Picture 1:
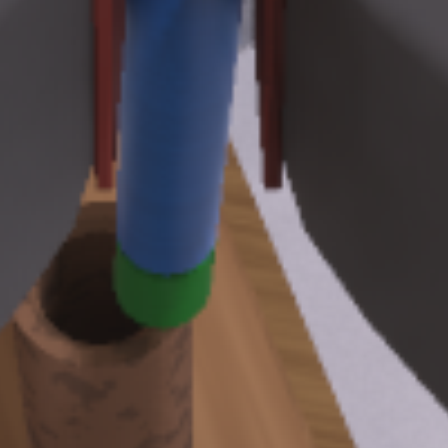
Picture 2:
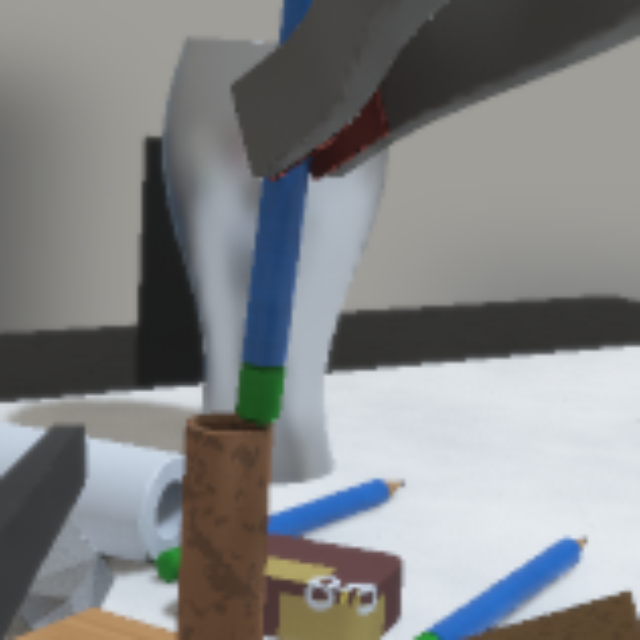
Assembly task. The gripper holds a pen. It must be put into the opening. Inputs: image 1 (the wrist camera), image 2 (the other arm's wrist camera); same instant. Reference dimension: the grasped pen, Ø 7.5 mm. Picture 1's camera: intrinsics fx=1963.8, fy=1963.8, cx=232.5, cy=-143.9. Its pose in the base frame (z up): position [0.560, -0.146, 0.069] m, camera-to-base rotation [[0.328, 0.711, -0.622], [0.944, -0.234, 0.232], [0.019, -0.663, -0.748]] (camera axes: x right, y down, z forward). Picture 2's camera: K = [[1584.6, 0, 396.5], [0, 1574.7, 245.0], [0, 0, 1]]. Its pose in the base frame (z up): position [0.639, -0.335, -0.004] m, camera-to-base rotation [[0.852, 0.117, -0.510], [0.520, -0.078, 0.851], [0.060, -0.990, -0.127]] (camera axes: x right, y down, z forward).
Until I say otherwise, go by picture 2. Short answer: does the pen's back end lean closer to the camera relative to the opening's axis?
yes

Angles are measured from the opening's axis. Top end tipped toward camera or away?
toward
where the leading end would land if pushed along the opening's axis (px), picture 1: (162, 291)
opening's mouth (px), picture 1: (100, 281)
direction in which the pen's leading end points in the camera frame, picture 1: [-0.06, 0.62, 0.79]

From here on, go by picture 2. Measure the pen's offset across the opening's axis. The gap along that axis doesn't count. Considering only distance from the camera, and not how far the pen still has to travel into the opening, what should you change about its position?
Move it closer to the camera
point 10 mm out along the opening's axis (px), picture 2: (232, 364)
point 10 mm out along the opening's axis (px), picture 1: (96, 214)
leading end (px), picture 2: (256, 419)
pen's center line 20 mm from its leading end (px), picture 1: (171, 162)
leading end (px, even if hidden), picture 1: (162, 288)
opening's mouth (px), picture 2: (229, 423)
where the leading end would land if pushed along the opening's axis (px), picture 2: (256, 421)
